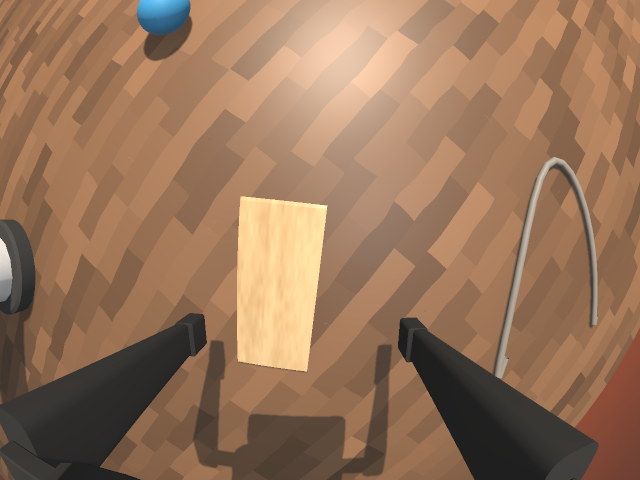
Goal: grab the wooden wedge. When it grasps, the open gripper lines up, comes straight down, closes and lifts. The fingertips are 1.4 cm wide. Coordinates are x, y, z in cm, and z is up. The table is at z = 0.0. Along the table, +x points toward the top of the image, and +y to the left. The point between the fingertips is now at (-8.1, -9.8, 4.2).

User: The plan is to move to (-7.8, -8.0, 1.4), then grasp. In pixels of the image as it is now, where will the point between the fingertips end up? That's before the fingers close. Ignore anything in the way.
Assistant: (272, 310)

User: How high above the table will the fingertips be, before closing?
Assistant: 1.4 cm

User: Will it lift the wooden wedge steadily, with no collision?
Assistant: No.

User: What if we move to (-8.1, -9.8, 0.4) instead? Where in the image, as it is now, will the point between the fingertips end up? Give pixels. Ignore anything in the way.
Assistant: (304, 311)

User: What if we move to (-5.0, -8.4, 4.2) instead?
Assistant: (270, 271)

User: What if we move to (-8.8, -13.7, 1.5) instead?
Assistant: (371, 327)

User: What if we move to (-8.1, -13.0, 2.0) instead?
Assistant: (361, 320)
